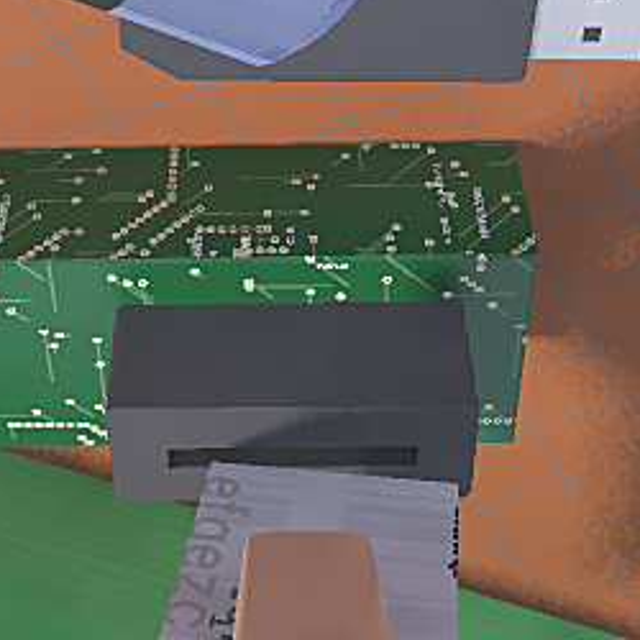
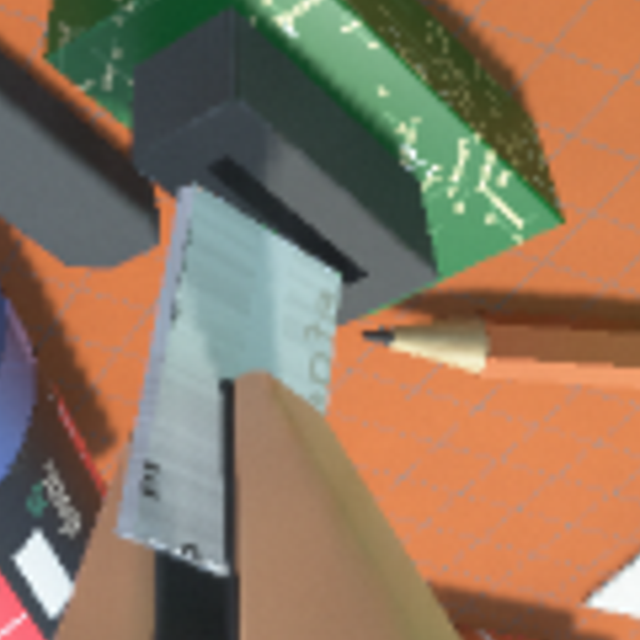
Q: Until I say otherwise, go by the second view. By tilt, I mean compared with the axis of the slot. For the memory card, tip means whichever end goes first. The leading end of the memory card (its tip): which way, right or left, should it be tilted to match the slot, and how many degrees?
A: Left, 12°

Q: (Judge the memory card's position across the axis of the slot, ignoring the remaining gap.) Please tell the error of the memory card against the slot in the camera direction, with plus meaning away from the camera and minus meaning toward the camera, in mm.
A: -2.9 mm

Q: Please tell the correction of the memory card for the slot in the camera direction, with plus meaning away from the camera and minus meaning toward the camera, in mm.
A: +2.9 mm

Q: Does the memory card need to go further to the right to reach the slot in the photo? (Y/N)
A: Y

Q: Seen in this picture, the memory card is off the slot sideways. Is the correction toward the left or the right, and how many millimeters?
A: Toward the right, 2.8 mm

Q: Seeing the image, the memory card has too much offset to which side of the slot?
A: The left

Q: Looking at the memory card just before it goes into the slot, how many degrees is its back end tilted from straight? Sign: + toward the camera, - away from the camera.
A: -18°

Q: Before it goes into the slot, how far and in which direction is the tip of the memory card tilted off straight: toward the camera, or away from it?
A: 18° toward the camera

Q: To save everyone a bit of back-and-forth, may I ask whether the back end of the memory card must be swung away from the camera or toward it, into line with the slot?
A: Toward
